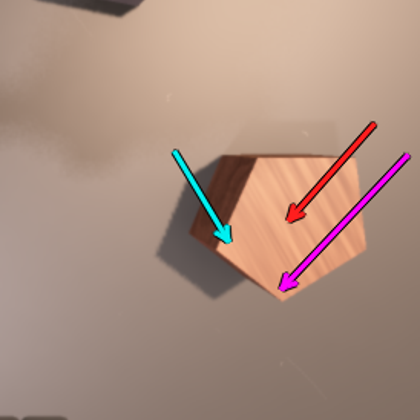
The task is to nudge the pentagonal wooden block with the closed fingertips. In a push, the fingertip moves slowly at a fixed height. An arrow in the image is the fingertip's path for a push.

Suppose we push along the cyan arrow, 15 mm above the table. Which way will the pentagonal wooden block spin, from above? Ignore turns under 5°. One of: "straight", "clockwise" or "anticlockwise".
anticlockwise
